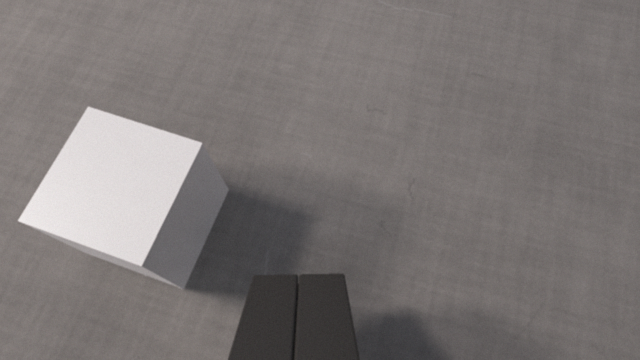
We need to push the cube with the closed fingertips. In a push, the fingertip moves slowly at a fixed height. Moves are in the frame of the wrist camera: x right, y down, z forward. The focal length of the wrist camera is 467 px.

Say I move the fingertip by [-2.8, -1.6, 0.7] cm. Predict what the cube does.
It slides along with almost no turn.

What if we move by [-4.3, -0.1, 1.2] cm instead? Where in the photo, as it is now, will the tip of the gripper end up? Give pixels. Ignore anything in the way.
[116, 285]

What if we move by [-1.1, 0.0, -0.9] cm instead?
[236, 318]

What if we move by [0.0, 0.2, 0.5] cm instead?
[301, 307]
